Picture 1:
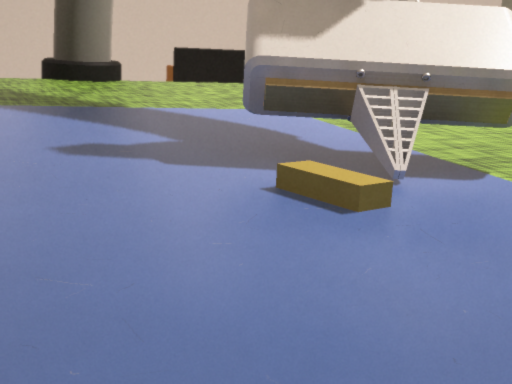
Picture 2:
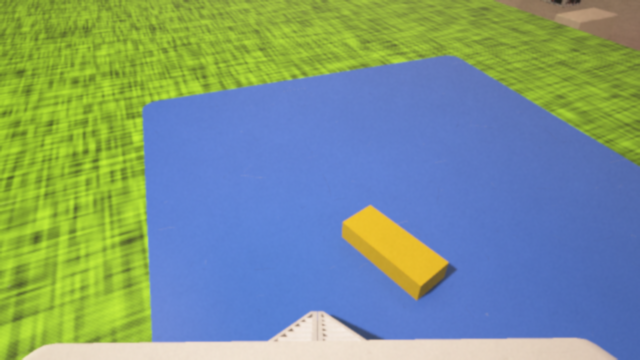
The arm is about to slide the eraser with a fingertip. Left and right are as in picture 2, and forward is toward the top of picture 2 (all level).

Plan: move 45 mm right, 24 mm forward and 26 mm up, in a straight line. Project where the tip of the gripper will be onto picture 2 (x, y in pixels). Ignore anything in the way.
(423, 233)

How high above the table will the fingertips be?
30 mm

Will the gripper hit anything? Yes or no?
No

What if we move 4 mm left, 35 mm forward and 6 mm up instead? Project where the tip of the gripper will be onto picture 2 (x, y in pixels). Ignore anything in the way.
(309, 245)

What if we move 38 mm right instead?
(407, 318)

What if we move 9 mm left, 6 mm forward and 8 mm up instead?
(295, 295)

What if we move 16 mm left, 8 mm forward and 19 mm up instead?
(277, 275)
